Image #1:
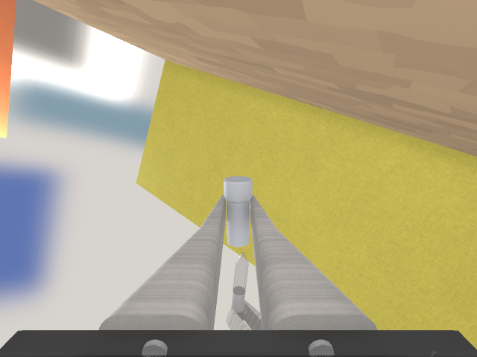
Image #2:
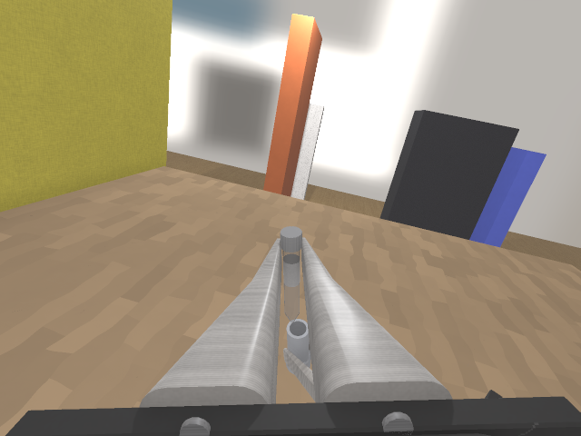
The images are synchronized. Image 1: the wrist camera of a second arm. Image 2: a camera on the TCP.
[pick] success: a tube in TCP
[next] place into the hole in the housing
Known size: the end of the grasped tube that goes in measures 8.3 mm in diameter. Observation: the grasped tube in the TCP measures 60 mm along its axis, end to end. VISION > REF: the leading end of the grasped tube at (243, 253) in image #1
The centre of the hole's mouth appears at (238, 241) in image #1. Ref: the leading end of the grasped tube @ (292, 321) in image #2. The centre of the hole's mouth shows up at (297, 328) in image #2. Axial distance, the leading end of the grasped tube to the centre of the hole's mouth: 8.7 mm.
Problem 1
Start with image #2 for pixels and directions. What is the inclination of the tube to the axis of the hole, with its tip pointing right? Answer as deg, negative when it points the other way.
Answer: -1
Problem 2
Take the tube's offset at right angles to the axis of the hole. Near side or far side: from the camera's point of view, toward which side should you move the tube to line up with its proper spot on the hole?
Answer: Far side
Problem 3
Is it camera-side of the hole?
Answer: Yes.
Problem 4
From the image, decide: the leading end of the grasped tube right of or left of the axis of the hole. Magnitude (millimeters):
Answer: 3 mm left
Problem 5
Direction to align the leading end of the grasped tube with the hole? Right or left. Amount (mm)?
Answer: 3 mm right
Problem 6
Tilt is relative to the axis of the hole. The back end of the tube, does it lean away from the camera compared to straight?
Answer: Yes
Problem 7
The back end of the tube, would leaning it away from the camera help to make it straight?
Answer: No
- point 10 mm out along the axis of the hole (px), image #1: (238, 256)
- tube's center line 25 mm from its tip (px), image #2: (291, 288)
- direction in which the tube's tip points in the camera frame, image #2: [0.01, 0.86, 0.51]
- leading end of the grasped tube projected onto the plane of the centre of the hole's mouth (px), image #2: (292, 330)
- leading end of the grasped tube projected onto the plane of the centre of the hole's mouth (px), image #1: (243, 240)
